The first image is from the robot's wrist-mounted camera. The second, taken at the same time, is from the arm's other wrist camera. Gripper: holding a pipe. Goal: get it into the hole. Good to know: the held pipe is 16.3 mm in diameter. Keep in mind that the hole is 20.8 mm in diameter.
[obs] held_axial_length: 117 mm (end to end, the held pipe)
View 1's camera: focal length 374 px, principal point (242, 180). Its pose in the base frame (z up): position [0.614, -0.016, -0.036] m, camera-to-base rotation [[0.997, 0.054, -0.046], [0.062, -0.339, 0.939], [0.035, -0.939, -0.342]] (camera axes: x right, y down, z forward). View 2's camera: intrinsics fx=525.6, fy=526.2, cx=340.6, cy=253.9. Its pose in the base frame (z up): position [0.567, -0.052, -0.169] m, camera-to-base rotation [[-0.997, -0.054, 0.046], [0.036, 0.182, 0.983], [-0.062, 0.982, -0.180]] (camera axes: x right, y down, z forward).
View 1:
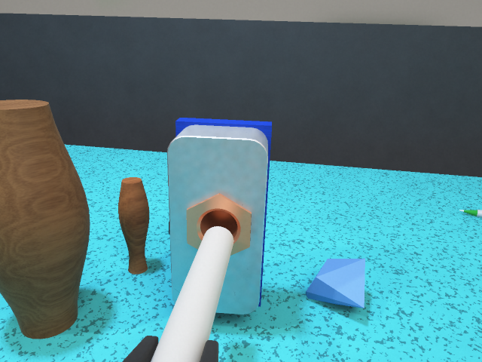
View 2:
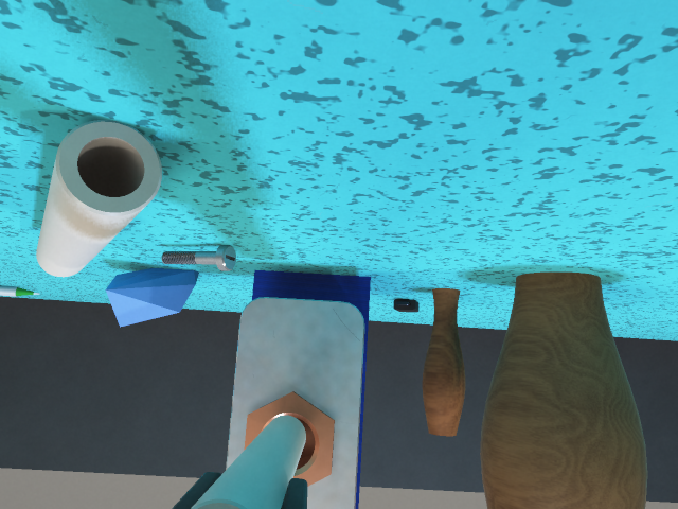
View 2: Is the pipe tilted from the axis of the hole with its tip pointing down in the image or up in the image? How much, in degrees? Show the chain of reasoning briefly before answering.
Tip at (285, 436)
50 mm back along its center line: (268, 465)
If it were straight, that would be at (261, 463)
The difference has a component of 1.3 px down in the image
At about 3.58 px/mm, that's 1.3 / 3.58 = 0.4 mm
Its back end leans asin(0.4 / 50) = 0° that way
=> 0°

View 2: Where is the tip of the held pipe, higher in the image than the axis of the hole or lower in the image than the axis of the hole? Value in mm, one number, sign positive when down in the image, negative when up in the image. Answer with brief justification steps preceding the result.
Tip at (285, 436), hole at (288, 444)
Gap along the axis ≈ 5.7 mm
Pushed straight in, it lands at (287, 434)
Its miss has a component of 9.7 px up in the image
Scale that way ≈ 2.63 px/mm
Offset = 9.7 / 2.63 = 3.7 mm
=> -3.7

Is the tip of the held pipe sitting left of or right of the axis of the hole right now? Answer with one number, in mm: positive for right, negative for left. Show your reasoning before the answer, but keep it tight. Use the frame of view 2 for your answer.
Tip at (285, 436), hole at (288, 444)
Gap along the axis ≈ 5.7 mm
Pushed straight in, it lands at (287, 434)
Its miss has a component of 1.6 px left
Scale that way ≈ 2.49 px/mm
Offset = 1.6 / 2.49 = 0.6 mm
=> -0.6

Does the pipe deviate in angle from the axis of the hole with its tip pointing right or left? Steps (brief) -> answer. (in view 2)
Tip at (285, 436)
50 mm back along its center line: (268, 465)
If it were straight, that would be at (261, 463)
The difference has a component of 6.8 px right
At about 3.36 px/mm, that's 6.8 / 3.36 = 2.0 mm
Its back end leans asin(2.0 / 50) = 2° that way, so its tip points left
=> Left
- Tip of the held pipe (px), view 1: (218, 240)
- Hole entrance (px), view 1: (218, 228)
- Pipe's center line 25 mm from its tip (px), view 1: (210, 265)
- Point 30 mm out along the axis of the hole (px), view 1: (210, 258)
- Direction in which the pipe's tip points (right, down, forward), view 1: [0.10, -0.33, 0.94]
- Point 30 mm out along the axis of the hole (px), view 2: (276, 459)
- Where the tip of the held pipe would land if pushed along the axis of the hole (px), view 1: (219, 235)
